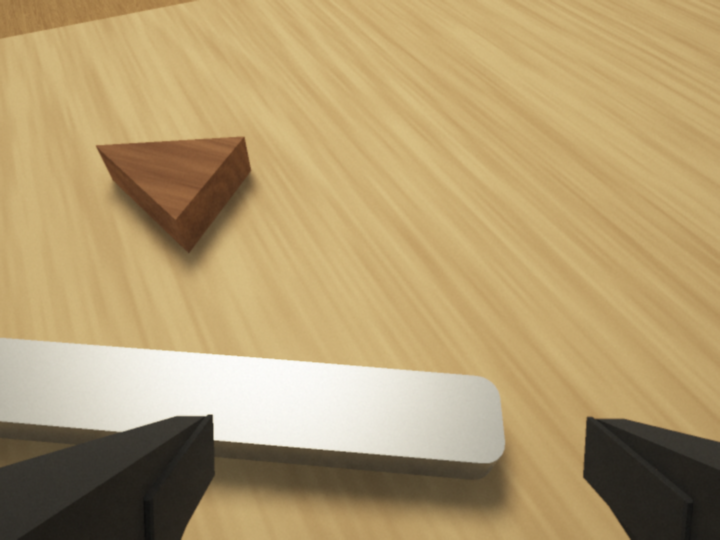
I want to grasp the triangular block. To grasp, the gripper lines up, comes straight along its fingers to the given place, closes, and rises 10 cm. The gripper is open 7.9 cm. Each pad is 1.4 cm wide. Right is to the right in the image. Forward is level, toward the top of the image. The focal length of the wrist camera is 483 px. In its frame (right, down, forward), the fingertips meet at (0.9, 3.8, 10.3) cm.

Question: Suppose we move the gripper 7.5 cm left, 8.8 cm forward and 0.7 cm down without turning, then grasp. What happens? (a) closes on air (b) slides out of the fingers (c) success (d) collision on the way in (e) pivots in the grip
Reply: a
